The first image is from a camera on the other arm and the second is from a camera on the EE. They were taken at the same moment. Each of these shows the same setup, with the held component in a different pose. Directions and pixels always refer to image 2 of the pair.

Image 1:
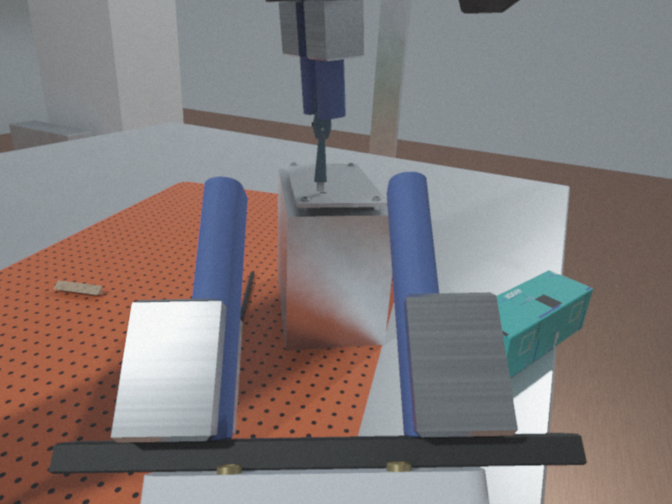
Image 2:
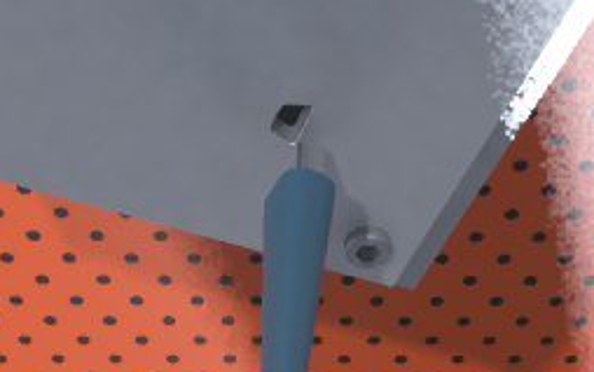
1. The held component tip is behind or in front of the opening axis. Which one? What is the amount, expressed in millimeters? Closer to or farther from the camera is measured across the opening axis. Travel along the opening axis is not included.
behind, 3 mm
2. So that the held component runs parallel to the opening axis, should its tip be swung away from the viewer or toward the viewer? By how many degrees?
toward, 2°
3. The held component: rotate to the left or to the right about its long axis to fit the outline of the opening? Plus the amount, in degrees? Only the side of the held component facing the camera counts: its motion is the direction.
left, 4°

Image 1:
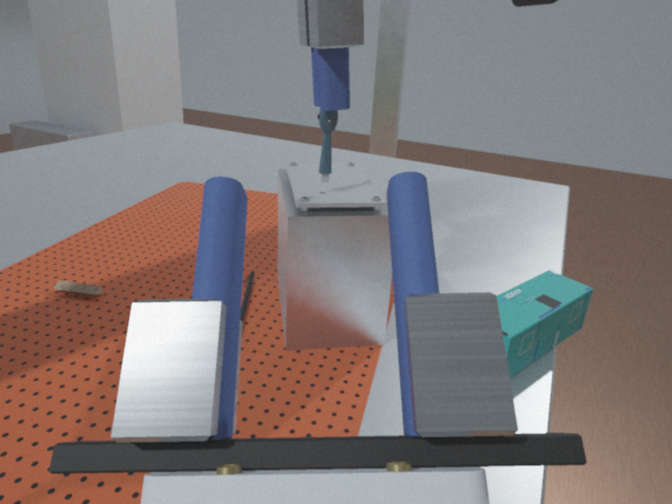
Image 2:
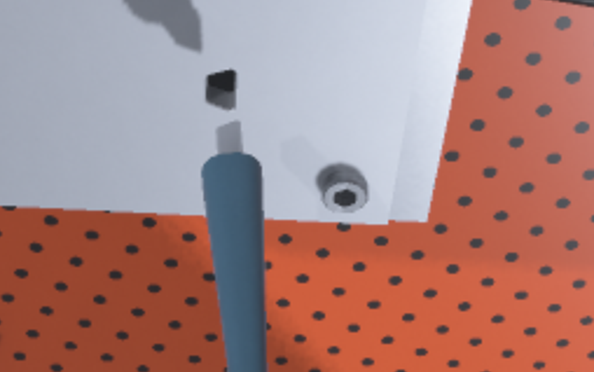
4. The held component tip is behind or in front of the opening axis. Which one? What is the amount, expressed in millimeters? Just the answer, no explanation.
in front, 1 mm
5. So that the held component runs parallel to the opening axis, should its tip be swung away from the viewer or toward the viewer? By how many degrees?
0°
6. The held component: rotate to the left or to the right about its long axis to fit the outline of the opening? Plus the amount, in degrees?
right, 5°

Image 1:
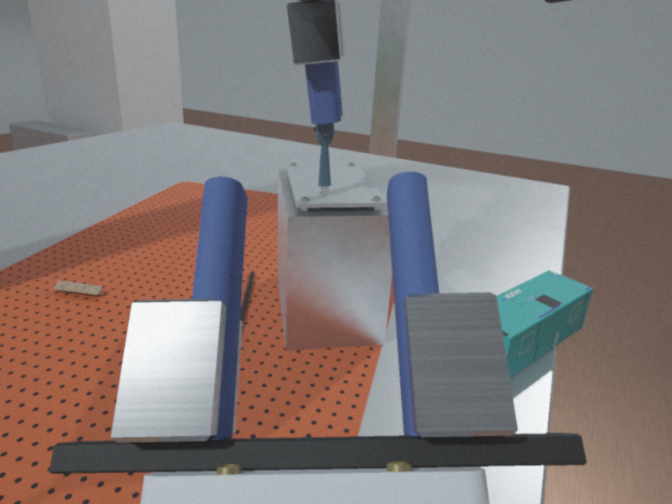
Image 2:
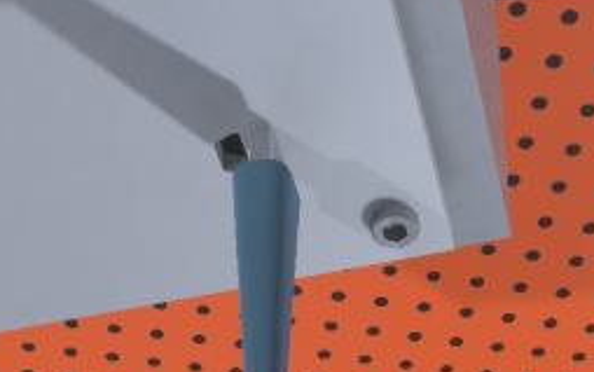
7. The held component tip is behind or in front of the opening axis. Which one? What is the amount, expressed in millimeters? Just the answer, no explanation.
in front, 2 mm
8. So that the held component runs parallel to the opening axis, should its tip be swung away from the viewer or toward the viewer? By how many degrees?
away, 2°
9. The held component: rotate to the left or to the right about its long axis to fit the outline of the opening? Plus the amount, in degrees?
left, 1°

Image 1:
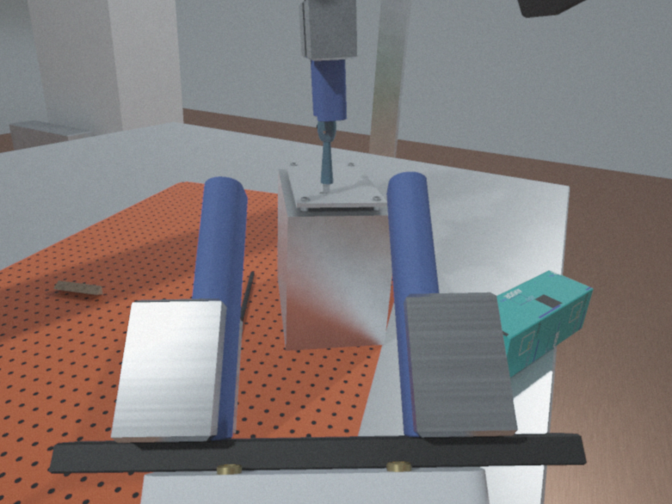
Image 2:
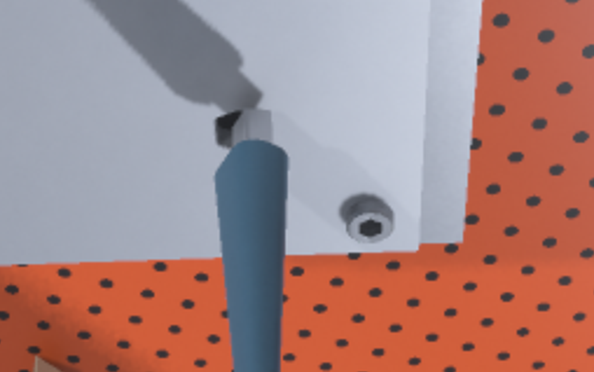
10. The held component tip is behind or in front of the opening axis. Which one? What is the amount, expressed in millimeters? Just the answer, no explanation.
in front, 2 mm
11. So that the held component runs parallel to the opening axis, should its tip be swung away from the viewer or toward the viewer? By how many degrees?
away, 3°
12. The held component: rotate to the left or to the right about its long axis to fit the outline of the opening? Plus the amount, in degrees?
left, 30°

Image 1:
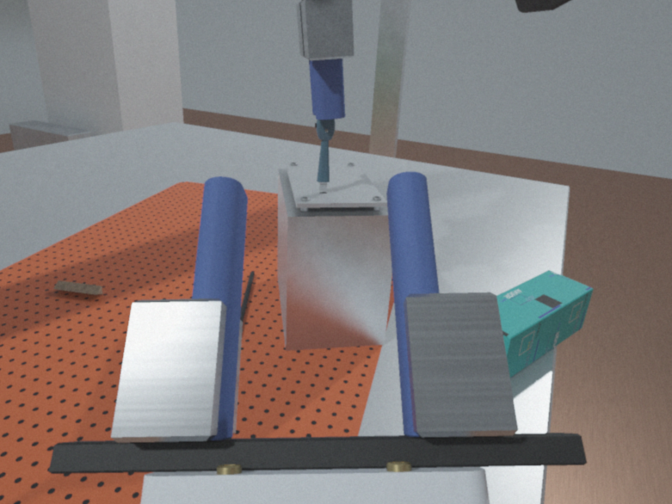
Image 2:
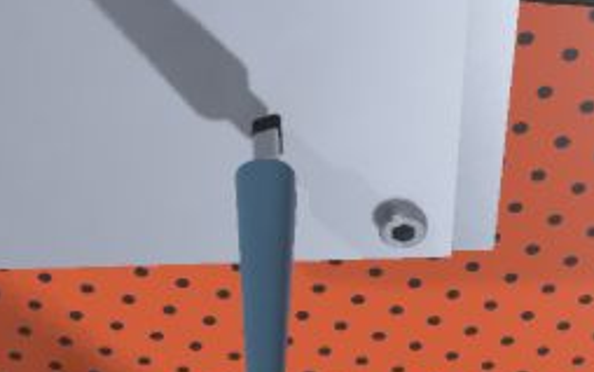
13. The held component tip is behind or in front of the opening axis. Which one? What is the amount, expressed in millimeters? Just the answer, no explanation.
0 mm
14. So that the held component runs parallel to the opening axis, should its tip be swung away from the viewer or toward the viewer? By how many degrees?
0°
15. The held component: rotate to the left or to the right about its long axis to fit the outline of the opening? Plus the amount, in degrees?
0°
